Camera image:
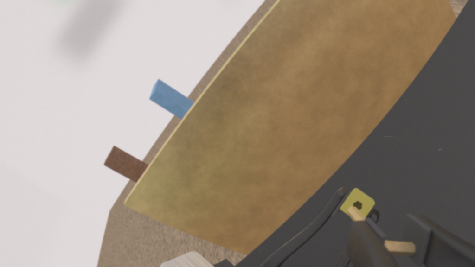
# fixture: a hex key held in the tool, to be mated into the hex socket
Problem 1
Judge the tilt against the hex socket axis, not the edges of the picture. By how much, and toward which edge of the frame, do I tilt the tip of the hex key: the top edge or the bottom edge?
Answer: 16° toward the bottom edge
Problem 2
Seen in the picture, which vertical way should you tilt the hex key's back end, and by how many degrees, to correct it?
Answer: Up, 16°
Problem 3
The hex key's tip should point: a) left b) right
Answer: b
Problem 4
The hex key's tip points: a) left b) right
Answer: a
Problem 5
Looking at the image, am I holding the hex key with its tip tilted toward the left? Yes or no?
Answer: Yes
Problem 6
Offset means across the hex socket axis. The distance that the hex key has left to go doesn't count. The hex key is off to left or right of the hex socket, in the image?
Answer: Left
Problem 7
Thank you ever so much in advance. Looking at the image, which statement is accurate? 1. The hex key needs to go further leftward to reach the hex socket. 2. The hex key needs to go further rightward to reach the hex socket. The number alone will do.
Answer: 2
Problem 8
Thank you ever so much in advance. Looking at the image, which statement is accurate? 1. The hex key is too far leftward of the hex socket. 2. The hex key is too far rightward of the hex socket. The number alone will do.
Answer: 1
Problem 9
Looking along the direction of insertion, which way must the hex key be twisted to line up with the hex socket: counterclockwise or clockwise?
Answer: clockwise
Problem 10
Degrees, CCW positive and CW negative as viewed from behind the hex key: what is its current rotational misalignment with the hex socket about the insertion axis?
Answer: 21°
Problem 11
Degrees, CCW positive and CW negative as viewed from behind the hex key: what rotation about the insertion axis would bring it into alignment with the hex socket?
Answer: -21°
